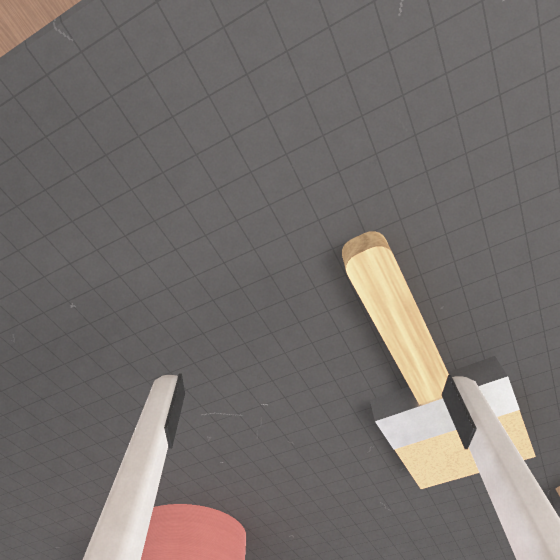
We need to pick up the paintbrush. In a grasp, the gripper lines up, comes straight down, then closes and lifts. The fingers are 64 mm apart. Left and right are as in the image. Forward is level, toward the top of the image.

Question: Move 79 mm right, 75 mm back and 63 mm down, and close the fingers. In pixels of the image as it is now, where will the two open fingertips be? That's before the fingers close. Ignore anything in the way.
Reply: [395, 390] and [527, 391]

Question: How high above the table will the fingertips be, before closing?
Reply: 7 mm

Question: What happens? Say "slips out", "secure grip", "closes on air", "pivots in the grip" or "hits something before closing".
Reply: secure grip

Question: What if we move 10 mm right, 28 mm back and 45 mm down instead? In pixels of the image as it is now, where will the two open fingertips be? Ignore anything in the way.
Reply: [242, 343] and [412, 344]

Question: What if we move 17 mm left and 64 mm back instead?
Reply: [158, 518] and [350, 518]

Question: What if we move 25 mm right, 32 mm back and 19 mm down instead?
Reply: [283, 405] and [477, 406]
